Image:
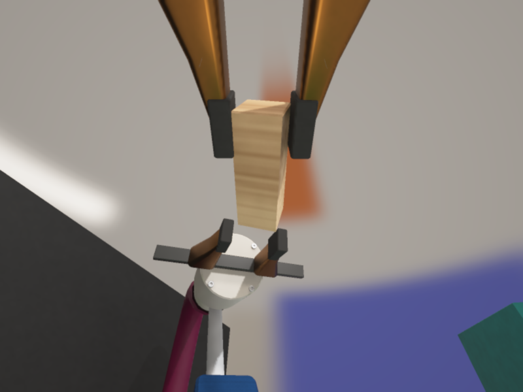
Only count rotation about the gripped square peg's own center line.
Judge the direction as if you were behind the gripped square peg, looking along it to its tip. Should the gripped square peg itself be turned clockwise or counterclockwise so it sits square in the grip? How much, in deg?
counterclockwise, 15°
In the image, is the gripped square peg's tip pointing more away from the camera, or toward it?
away
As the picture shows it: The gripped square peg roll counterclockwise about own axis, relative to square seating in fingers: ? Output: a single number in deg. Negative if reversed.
-15
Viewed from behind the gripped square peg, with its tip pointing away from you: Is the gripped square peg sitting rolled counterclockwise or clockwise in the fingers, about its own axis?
clockwise
